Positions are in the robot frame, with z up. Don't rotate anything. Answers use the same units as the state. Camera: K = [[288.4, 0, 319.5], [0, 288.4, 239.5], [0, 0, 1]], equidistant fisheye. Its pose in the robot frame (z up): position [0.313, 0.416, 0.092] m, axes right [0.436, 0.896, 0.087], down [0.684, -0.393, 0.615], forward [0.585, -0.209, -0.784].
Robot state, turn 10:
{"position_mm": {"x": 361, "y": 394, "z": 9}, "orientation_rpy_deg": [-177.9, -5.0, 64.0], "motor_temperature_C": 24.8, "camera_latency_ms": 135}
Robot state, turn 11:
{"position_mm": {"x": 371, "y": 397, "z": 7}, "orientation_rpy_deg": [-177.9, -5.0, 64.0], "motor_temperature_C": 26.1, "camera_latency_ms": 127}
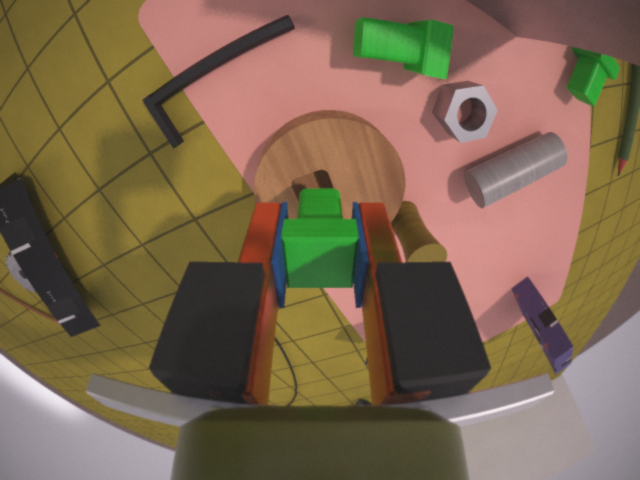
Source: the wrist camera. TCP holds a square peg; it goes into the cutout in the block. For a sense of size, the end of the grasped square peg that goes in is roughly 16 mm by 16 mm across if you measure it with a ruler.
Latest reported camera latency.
127 ms
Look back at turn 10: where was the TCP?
{"x": 361, "y": 394, "z": 9}
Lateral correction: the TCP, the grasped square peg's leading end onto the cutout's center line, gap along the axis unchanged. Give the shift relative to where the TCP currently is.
{"x": -1, "y": -1, "z": 0}
